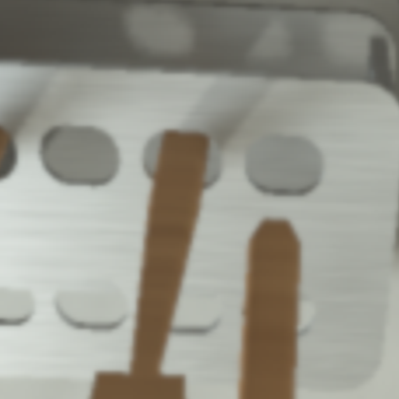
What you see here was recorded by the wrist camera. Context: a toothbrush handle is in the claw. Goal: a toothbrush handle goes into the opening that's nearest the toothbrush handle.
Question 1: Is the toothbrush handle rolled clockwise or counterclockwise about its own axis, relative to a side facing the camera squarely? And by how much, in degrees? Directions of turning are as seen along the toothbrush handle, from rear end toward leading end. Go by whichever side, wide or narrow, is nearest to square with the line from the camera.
Counterclockwise, 1°
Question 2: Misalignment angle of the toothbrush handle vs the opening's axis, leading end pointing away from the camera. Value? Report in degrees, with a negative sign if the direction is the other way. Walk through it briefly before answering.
Leading end at (275, 225)
30 mm back along its center line: (267, 381)
If it were straight, that would be at (271, 321)
The difference has a component of 66.9 px away from the camera
At about 6.7 px/mm, that's 66.9 / 6.7 = 10.0 mm
Its rear end leans asin(10.0 / 30) = 19° that way, so its leading end points towards the camera
Answer: -19
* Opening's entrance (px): (284, 166)
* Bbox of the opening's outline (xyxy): [244, 135, 324, 195]
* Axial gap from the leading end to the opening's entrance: 22.7 mm
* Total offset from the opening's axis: 1.0 mm
